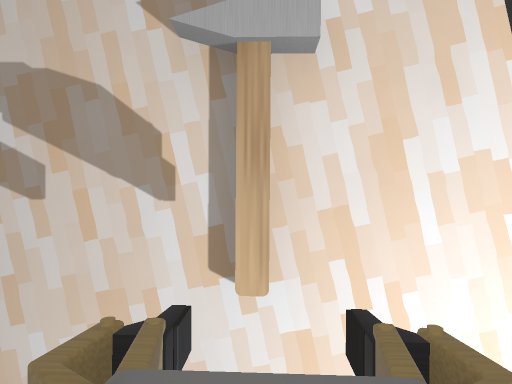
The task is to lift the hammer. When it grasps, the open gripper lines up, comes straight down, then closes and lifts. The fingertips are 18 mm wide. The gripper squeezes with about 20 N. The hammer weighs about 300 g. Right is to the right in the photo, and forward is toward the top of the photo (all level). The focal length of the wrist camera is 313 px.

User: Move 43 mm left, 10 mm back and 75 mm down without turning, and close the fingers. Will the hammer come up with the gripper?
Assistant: No

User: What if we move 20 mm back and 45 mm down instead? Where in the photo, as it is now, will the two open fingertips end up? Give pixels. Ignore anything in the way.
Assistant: (212, 328) and (324, 331)

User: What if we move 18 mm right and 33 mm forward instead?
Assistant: (235, 245) and (392, 247)

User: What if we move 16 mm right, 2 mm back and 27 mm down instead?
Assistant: (238, 308) and (365, 311)
